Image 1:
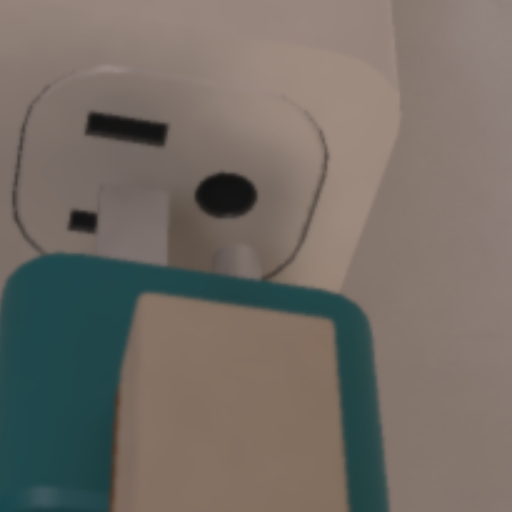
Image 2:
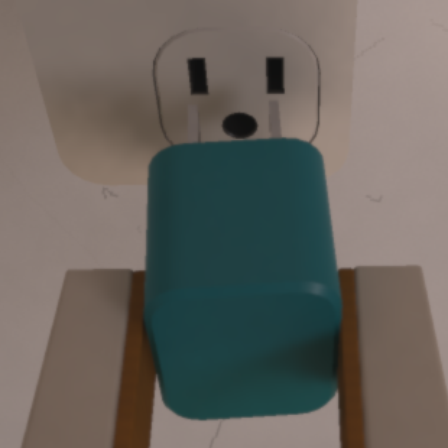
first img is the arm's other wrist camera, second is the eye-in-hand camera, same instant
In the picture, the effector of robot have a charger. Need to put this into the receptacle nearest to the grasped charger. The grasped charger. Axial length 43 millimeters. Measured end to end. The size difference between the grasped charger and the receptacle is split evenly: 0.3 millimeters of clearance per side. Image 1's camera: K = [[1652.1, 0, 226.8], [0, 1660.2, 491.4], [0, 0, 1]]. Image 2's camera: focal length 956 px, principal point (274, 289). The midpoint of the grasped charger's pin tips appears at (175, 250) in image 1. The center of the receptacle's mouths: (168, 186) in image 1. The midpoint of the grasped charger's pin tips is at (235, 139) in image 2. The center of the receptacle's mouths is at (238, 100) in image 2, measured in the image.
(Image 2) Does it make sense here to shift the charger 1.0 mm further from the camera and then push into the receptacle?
No. That move goes the wrong way. Swing the charger's back end 4° to the left, pivoting on its tip. Move the charger 1.0 mm nearer to the camera. Then slide it straight in.
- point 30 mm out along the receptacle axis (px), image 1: (160, 421)
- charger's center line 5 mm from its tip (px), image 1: (175, 285)
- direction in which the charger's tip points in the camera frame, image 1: [-0.01, -0.76, 0.65]
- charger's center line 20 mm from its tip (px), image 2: (240, 231)
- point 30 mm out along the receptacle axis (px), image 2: (233, 235)
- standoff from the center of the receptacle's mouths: 8.4 mm
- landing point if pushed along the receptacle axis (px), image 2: (237, 104)
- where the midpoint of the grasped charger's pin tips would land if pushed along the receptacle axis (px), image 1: (177, 190)
